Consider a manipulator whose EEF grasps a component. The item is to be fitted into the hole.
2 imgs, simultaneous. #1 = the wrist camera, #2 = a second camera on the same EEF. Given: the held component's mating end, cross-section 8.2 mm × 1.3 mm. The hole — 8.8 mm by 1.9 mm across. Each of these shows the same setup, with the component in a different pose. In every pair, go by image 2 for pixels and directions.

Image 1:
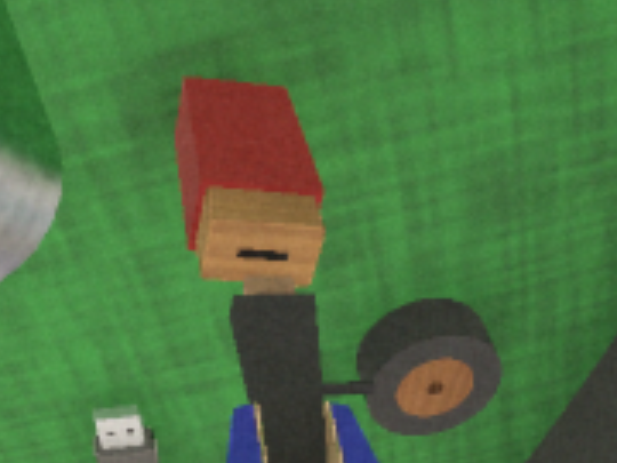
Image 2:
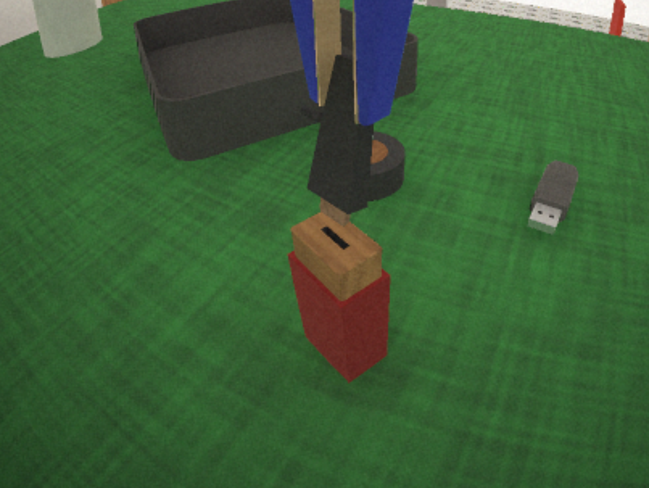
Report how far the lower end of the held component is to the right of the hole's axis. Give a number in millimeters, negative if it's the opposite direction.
0.1
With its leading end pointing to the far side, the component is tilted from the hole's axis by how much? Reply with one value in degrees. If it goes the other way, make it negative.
-11
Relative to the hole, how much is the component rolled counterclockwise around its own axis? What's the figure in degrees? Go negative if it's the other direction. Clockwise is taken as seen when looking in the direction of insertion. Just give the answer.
5
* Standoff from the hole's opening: 6.2 mm

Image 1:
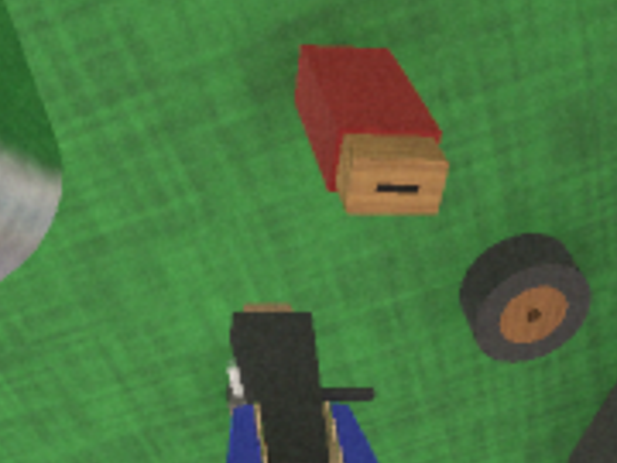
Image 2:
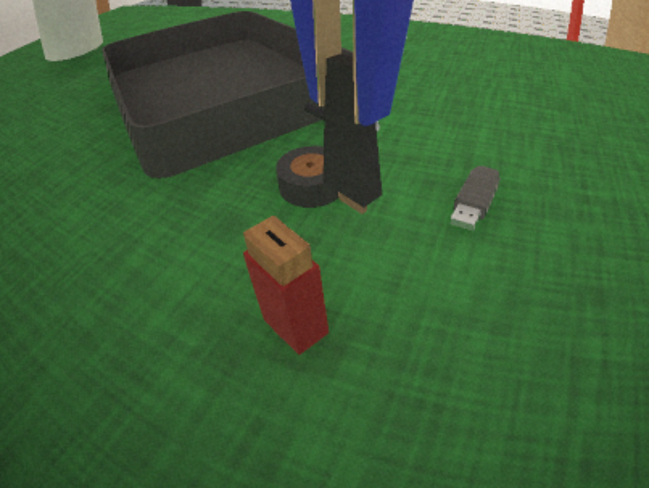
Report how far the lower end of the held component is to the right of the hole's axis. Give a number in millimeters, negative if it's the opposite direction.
21.4
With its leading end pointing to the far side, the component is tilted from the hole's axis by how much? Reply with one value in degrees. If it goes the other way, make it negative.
0
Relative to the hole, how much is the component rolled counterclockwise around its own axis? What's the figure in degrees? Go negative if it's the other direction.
0
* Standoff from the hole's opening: 27.9 mm

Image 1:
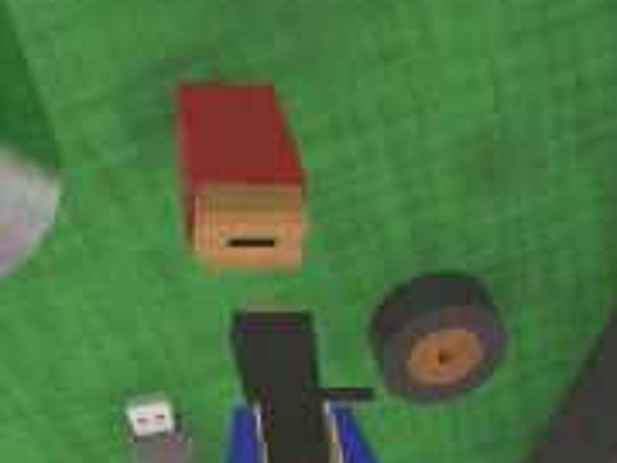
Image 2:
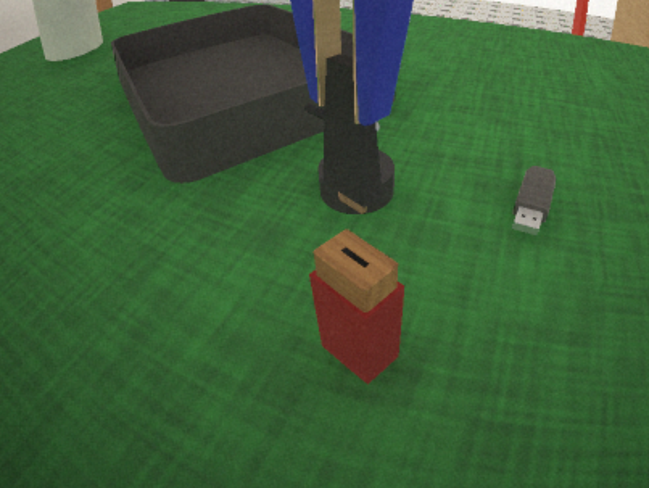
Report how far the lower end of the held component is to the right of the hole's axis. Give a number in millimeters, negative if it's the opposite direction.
0.0
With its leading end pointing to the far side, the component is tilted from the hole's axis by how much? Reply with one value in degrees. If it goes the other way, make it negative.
0
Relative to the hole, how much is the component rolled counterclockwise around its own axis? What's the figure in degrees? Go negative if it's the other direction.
0
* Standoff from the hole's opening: 17.7 mm

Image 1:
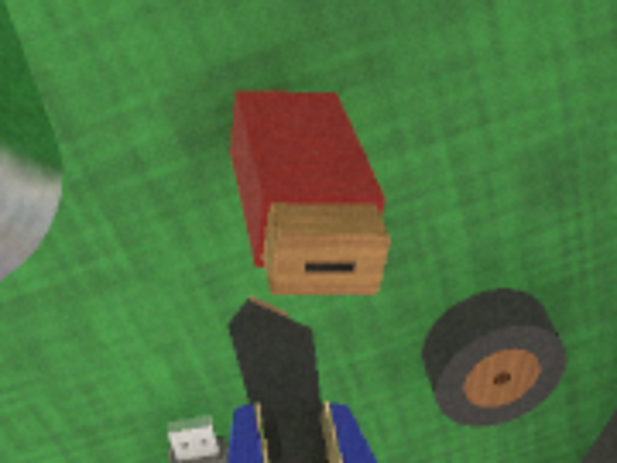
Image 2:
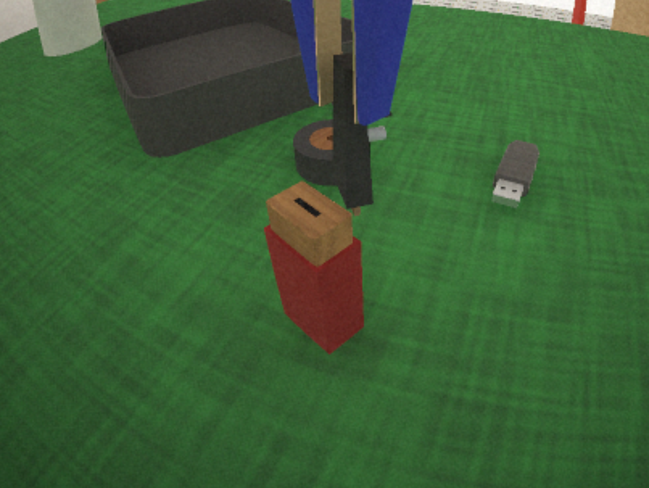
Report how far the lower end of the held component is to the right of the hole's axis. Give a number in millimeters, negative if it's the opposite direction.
10.9
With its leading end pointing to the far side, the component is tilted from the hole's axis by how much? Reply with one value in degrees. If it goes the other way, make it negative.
0
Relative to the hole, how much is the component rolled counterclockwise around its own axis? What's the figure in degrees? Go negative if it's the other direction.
-29
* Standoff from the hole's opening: 3.9 mm

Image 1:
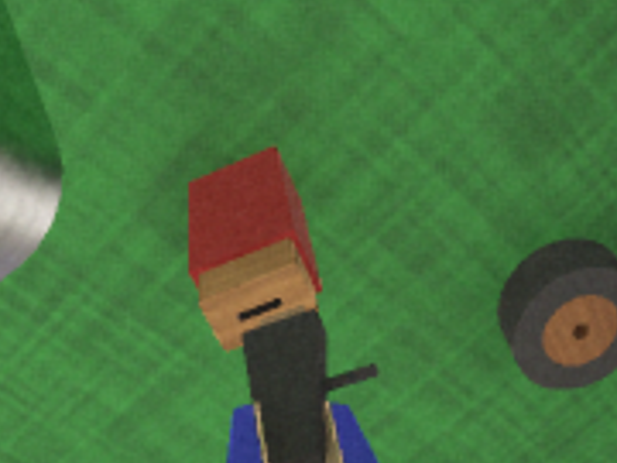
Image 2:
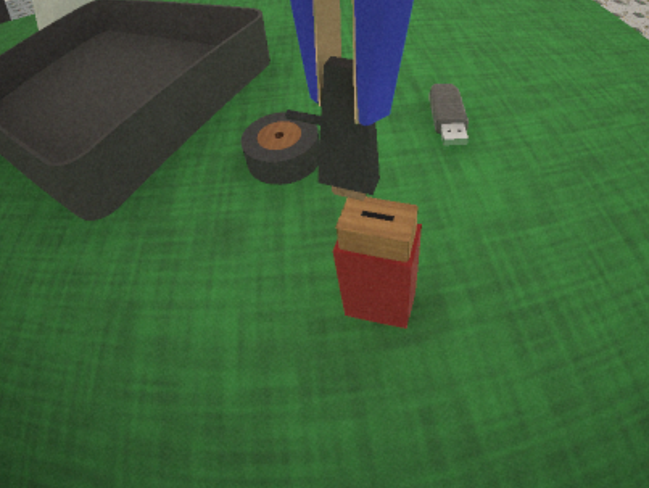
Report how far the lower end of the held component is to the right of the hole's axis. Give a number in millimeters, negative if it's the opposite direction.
-6.7
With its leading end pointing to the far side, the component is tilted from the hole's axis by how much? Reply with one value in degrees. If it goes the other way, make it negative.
-1
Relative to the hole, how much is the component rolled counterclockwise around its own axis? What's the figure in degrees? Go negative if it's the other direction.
-1
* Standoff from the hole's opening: 11.7 mm

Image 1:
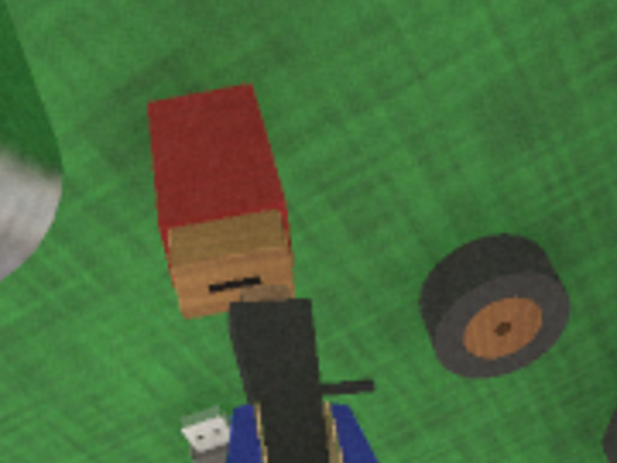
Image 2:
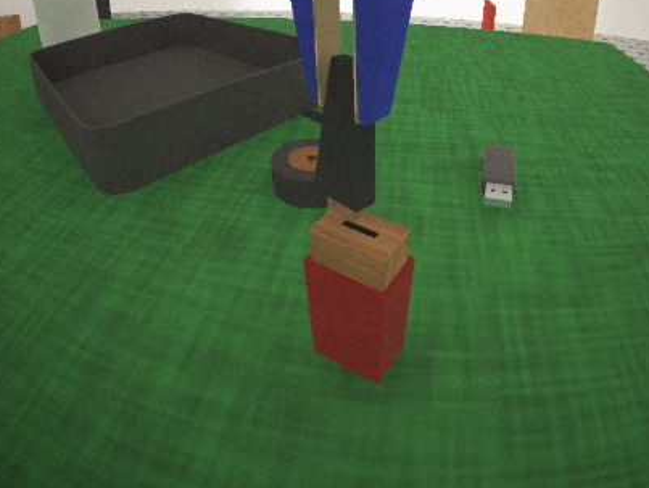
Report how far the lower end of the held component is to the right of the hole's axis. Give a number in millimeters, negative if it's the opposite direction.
-3.8
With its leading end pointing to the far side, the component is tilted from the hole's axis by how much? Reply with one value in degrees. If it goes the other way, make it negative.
-5
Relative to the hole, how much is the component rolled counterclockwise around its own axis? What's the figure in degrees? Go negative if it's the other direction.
-10
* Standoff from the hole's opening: 2.0 mm
